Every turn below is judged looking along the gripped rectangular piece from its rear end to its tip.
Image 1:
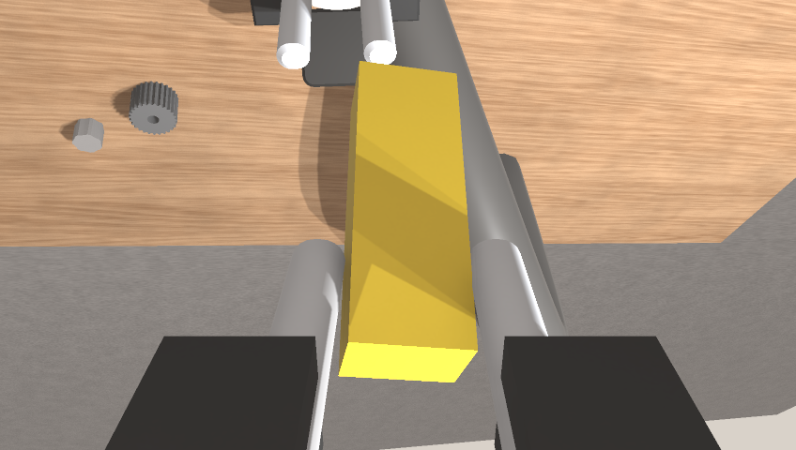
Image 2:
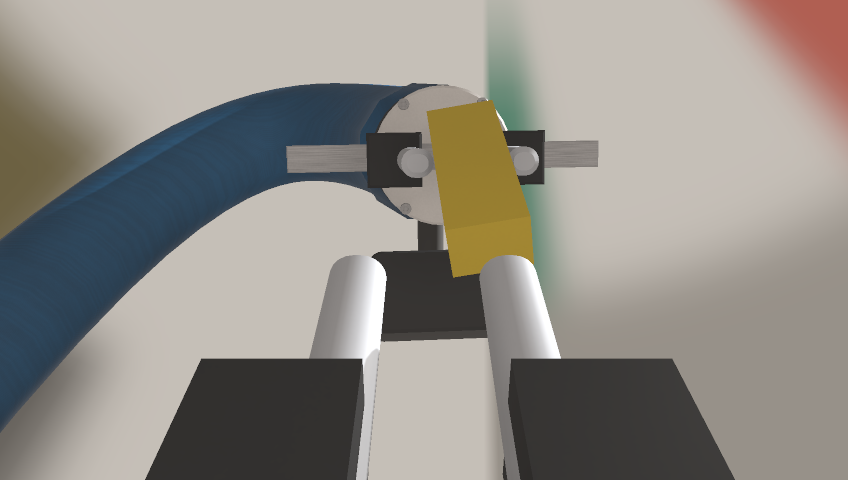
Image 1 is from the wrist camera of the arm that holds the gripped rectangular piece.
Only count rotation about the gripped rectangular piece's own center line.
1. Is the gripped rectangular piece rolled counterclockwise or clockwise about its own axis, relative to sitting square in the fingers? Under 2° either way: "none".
Clockwise
